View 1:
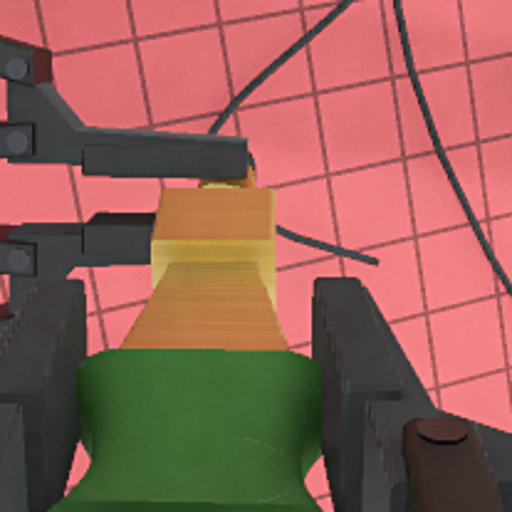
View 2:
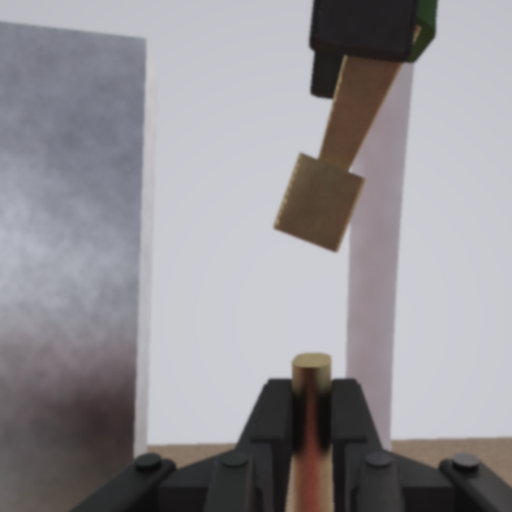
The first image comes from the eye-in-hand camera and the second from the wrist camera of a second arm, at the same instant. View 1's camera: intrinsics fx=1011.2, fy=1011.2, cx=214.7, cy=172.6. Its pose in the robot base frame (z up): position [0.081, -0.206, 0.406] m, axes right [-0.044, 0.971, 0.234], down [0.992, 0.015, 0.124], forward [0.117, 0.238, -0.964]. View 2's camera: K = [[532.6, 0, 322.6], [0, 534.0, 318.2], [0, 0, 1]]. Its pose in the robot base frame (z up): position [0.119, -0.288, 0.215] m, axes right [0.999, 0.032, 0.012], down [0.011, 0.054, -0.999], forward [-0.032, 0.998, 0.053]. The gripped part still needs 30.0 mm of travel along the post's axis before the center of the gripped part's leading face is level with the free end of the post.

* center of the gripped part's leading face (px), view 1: (218, 226)
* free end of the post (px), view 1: (225, 208)
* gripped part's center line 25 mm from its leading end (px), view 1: (211, 311)
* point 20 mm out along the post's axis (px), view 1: (224, 224)
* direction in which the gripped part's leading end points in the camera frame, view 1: [0.05, -0.46, 0.89]
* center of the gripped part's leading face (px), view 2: (305, 237)
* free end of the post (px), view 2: (312, 359)
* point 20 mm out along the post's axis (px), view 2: (312, 279)
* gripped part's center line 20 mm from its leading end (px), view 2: (336, 154)
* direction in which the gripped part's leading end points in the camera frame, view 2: [-0.36, 0.91, 0.21]
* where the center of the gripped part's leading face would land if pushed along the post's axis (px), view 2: (306, 360)
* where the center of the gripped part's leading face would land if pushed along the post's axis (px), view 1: (221, 201)

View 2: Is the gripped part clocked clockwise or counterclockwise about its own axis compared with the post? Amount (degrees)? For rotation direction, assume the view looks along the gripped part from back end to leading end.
10 degrees counterclockwise

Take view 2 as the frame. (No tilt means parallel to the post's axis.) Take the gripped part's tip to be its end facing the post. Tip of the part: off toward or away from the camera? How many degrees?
Away, 2°

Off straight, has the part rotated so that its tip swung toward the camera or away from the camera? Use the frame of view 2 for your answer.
Away from the camera

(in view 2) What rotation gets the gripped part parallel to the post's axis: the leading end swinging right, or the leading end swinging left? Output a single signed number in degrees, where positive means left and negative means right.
-21

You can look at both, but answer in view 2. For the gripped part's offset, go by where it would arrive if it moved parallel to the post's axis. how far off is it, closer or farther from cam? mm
closer, 1 mm
